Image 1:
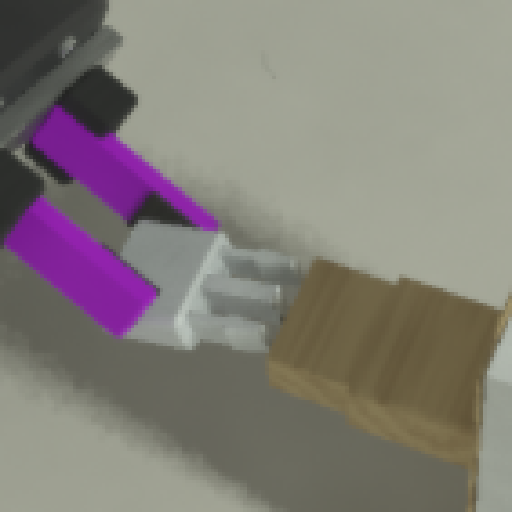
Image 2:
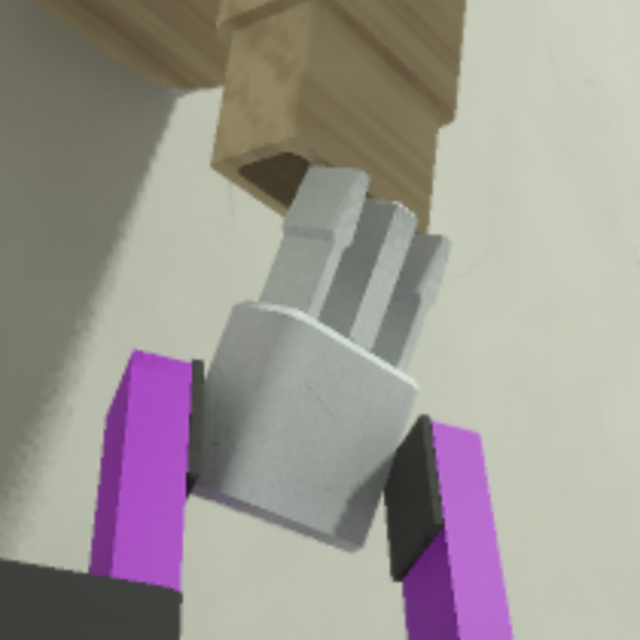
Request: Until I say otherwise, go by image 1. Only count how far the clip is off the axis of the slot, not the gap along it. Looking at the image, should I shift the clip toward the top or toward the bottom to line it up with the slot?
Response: Shift it toward the bottom of the image.

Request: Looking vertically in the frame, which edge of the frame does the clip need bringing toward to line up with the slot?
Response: The bottom edge

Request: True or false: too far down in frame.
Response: False

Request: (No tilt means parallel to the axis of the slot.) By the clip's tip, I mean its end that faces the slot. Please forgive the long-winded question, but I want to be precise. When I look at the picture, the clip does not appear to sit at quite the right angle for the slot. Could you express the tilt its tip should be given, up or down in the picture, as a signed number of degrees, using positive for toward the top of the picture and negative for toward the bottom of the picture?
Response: -8.1°

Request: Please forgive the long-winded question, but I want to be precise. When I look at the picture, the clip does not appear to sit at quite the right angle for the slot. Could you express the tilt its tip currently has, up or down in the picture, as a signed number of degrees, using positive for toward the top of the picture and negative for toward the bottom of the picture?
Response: +8.1°

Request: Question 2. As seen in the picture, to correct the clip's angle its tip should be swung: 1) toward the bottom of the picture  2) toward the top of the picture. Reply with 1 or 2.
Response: 1

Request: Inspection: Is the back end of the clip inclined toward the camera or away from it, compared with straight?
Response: The back end is inclined 15.5° away from the camera.

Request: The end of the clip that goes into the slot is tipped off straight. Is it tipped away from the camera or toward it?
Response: toward

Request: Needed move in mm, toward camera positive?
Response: -7.7 mm

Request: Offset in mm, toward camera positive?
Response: 7.7 mm
